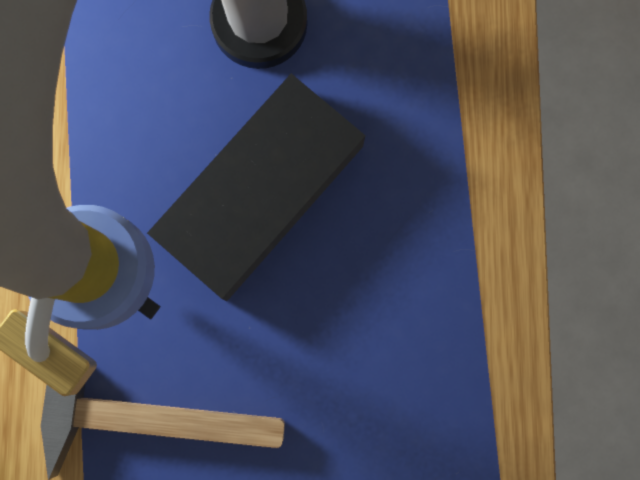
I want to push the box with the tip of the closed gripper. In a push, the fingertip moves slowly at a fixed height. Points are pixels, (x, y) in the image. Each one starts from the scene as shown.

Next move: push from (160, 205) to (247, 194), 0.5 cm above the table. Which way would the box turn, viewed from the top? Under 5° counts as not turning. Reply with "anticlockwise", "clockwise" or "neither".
anticlockwise

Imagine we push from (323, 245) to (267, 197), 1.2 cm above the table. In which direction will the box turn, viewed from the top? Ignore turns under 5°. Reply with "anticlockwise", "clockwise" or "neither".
neither

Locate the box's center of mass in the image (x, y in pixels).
(258, 188)

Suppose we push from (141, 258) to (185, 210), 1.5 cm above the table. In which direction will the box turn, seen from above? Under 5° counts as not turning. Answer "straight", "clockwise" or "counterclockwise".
clockwise

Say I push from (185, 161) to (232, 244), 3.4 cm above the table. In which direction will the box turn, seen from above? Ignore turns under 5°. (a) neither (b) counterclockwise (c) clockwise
b

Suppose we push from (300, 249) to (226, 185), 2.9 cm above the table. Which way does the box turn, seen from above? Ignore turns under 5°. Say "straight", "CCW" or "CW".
CW
